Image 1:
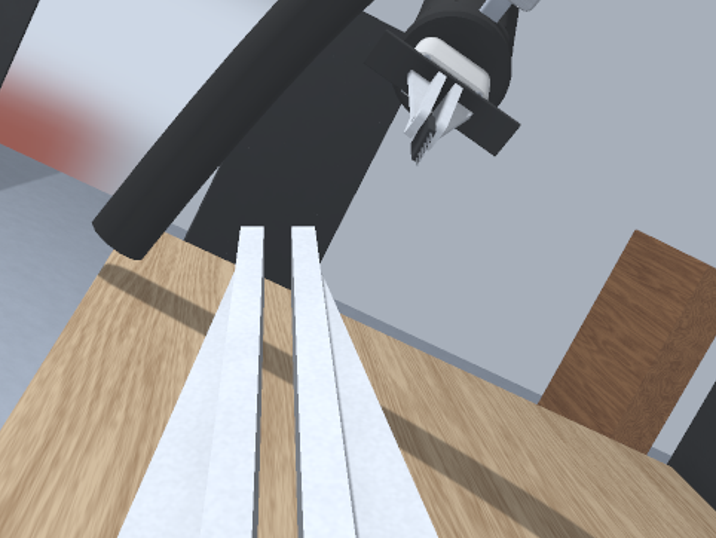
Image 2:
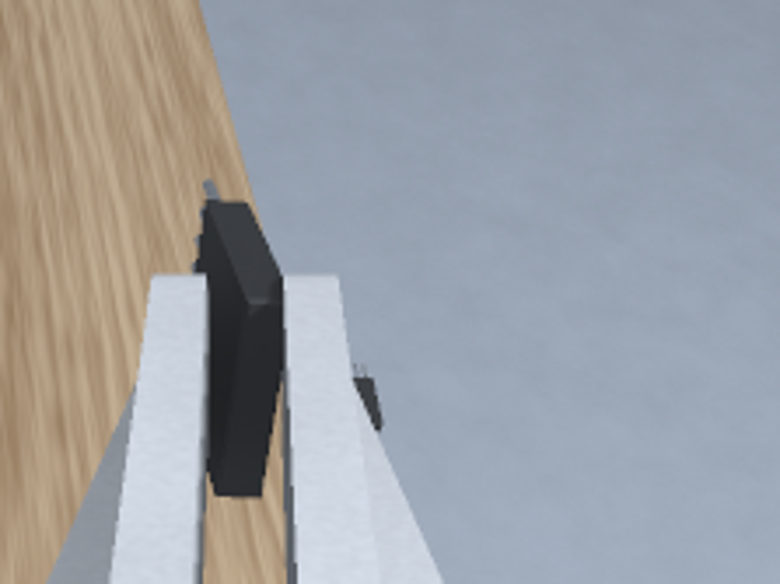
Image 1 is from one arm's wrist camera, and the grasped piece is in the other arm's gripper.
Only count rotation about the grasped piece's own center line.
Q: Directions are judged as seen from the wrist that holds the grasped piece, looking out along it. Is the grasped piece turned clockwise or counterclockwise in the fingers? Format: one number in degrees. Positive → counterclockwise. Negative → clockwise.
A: -8

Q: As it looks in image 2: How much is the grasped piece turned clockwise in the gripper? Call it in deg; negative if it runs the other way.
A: 8
